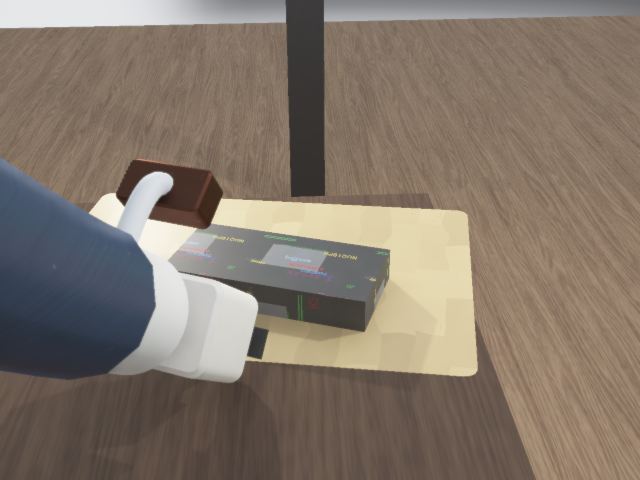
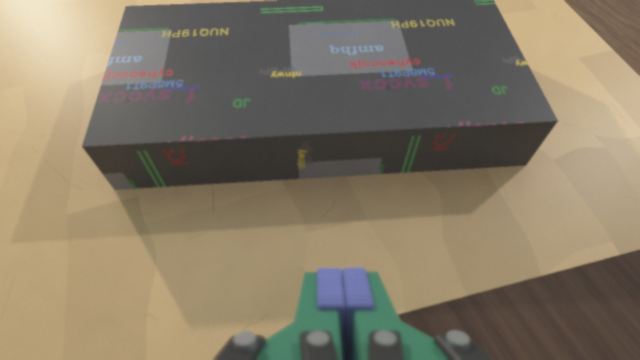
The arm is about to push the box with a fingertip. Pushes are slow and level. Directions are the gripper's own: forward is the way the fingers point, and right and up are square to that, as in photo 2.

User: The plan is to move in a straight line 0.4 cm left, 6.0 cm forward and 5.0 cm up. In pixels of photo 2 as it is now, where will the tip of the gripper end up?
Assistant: [324, 109]

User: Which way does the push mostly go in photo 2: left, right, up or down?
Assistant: up

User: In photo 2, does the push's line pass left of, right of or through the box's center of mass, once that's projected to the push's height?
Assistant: Through it

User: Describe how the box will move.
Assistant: It slides along with almost no turn.

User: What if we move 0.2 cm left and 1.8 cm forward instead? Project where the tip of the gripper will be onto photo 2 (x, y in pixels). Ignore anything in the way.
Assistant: [331, 273]

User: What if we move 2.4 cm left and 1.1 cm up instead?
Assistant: [258, 269]
